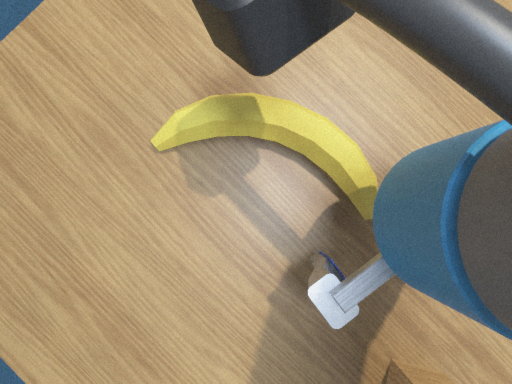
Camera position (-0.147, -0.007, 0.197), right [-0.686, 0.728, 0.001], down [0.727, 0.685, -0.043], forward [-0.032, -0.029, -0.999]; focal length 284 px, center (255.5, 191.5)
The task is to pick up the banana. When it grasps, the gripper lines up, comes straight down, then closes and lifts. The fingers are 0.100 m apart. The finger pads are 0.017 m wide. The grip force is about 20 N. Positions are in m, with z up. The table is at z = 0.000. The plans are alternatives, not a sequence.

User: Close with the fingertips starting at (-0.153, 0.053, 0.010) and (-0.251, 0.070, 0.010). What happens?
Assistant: It slips out as the fingers close.

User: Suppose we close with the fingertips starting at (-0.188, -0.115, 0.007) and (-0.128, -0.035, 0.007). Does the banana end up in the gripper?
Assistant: Yes

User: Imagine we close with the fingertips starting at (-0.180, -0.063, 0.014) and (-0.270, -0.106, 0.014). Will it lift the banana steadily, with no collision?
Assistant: No.

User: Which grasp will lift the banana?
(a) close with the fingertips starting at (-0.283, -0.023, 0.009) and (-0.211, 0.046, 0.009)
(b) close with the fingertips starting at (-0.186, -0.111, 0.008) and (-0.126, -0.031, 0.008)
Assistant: (b)
